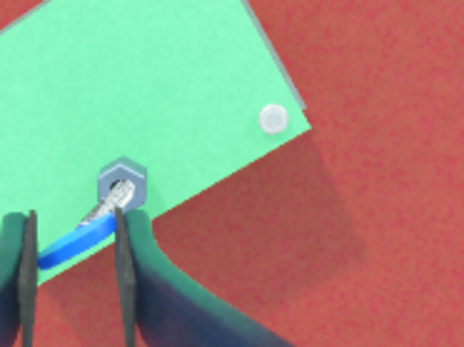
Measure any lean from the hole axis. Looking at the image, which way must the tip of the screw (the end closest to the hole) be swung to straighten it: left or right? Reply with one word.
left
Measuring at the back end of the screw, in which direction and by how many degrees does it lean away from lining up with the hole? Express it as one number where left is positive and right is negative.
+9.9°
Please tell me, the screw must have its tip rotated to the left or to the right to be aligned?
To the left.
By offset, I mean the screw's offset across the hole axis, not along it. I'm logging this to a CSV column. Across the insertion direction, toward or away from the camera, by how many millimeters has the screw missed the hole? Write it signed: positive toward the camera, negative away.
1
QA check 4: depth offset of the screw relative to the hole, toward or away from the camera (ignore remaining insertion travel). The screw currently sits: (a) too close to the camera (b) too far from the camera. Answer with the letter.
a
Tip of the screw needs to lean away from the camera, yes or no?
Yes
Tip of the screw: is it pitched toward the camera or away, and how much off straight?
Toward, 2.7°
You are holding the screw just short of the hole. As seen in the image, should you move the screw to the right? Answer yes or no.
No
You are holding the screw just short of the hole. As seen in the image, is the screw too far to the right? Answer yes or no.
Yes
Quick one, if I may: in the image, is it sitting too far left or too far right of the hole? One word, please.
right
